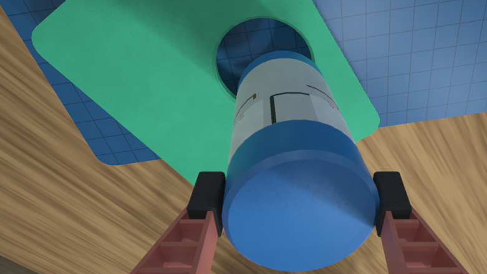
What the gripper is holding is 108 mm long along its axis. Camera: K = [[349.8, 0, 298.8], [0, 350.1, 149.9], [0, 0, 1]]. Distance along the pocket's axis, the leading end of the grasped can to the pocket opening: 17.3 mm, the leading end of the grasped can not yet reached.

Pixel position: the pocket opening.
(264, 68)
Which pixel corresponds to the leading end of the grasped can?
(282, 93)
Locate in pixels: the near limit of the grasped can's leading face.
(281, 53)
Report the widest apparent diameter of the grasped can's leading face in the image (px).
81 px
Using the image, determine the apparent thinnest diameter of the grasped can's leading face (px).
76 px
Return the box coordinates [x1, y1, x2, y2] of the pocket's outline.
[215, 19, 312, 109]
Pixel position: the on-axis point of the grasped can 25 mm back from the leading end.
(285, 112)
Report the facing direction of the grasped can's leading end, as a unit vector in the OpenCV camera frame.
[-0.10, -0.52, 0.85]
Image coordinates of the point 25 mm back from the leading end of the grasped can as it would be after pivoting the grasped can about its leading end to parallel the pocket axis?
(283, 116)
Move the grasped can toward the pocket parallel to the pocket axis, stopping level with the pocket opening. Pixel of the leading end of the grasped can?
(281, 80)
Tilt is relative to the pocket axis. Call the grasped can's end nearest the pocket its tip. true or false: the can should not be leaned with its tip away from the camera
true
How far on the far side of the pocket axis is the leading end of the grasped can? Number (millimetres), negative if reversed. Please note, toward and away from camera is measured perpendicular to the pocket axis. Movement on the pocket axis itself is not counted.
8.0
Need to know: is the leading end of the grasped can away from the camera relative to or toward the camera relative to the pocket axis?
Away
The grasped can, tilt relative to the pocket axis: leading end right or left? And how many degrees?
Left, 2 degrees
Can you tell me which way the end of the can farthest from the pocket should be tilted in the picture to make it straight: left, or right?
Left
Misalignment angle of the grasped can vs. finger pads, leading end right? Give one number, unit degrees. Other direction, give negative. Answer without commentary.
-6
